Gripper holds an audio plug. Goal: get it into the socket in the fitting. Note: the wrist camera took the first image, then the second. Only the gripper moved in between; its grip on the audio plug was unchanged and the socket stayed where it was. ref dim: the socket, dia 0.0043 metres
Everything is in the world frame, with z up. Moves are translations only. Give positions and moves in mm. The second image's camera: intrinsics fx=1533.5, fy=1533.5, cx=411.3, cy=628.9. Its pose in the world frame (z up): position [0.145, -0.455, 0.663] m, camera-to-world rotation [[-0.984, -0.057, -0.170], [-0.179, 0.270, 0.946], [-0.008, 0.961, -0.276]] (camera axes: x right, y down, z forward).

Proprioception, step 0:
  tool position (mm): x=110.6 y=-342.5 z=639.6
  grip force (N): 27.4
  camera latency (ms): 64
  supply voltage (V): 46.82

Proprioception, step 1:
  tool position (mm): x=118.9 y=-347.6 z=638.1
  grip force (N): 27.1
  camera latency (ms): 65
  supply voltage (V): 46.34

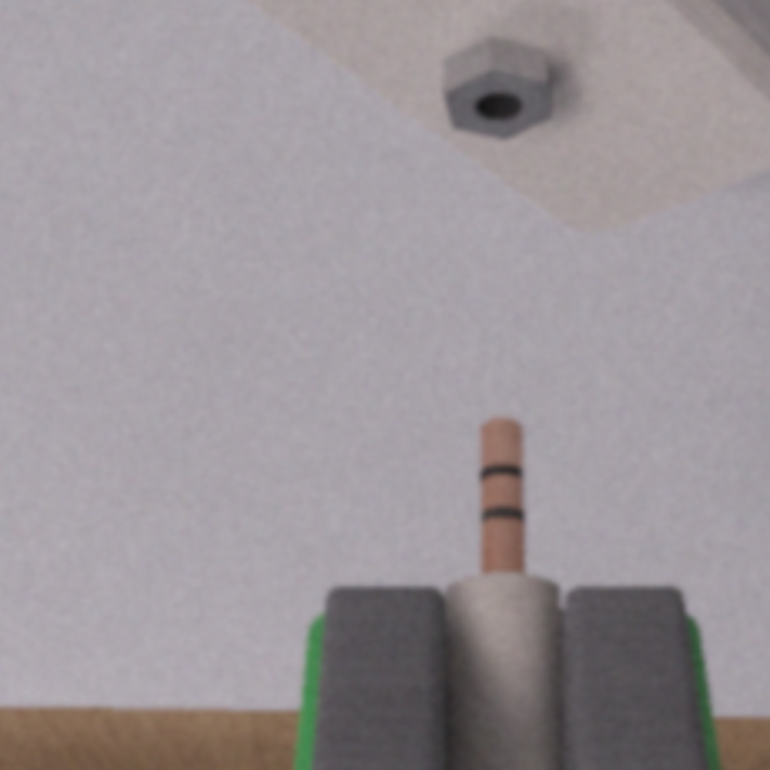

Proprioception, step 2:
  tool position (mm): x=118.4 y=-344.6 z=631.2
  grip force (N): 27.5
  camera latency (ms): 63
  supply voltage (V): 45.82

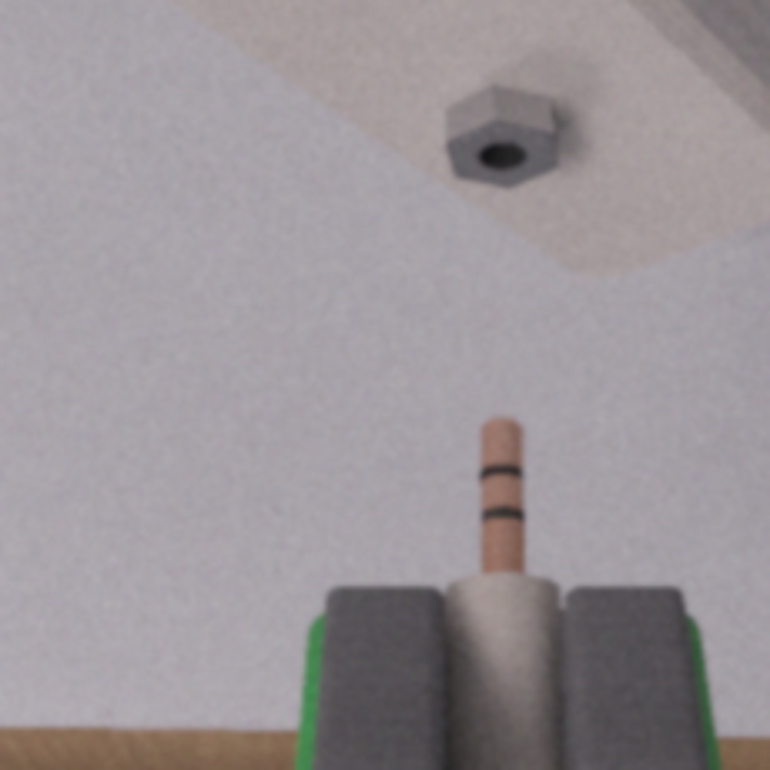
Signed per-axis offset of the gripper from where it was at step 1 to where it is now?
x=-0.5 y=3.0 z=-6.9

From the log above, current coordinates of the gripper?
x=118.4 y=-344.6 z=631.2

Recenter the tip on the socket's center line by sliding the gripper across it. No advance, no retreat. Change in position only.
x=-0.3 y=-0.1 z=0.0
